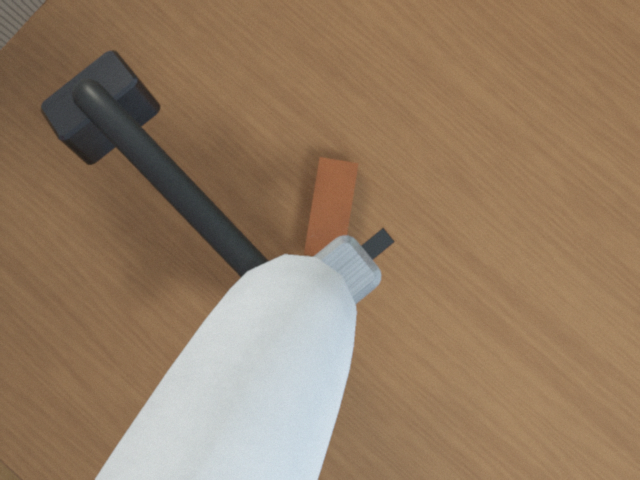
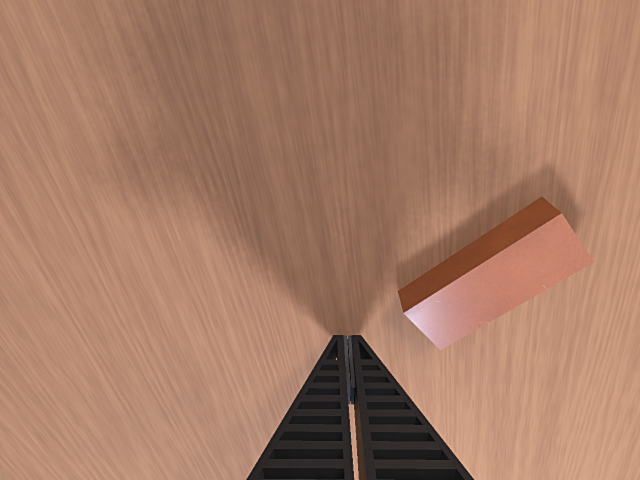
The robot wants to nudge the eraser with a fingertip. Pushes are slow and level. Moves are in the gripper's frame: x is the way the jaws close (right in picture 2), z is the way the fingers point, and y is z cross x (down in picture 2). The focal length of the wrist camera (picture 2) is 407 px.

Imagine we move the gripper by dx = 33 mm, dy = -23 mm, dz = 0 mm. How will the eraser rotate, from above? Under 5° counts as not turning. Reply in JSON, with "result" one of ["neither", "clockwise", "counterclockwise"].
{"result": "neither"}

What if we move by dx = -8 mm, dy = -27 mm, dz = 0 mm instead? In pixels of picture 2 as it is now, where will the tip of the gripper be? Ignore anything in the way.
(328, 290)
